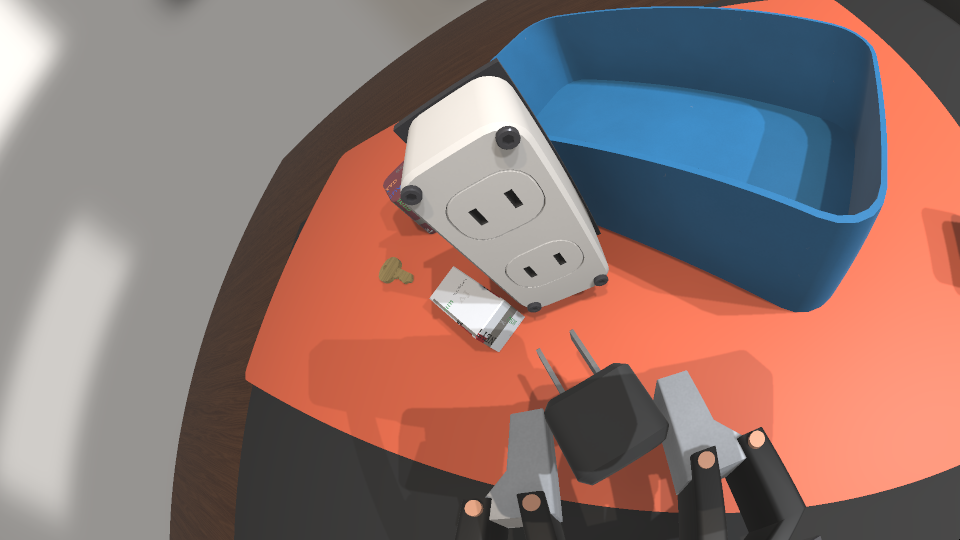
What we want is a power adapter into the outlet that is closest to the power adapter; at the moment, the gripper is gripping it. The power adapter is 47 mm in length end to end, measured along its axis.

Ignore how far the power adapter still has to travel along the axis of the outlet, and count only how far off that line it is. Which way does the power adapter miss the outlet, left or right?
left

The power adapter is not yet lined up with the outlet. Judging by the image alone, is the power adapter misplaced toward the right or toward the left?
Toward the left

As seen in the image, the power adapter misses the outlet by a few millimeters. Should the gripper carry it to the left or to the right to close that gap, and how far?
To the right, 2.5 mm

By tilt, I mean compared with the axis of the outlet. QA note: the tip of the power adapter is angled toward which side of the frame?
Left

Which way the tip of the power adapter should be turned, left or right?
It should be turned to the right.

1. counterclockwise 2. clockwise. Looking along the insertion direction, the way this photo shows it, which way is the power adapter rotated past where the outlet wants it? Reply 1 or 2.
2

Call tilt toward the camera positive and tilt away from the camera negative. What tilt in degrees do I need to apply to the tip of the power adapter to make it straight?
+4°

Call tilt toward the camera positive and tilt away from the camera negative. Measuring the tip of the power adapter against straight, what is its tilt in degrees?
-4°

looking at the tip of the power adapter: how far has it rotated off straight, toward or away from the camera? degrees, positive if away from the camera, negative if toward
+4°
